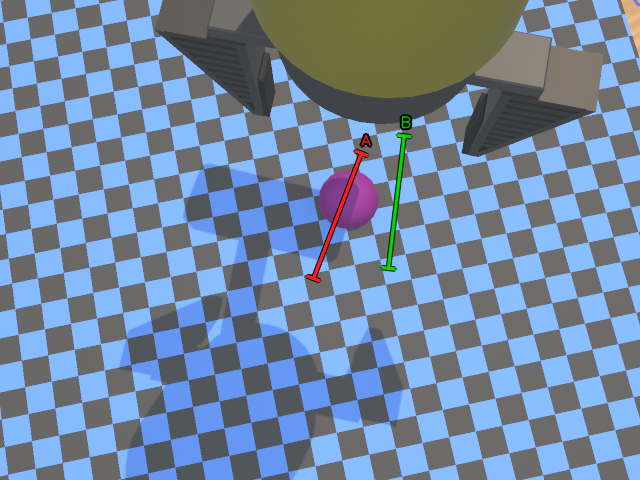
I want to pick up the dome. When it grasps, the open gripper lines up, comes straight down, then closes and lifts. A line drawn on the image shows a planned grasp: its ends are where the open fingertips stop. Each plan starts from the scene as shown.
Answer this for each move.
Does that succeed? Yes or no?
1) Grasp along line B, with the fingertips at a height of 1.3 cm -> No
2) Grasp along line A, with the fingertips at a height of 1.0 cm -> No
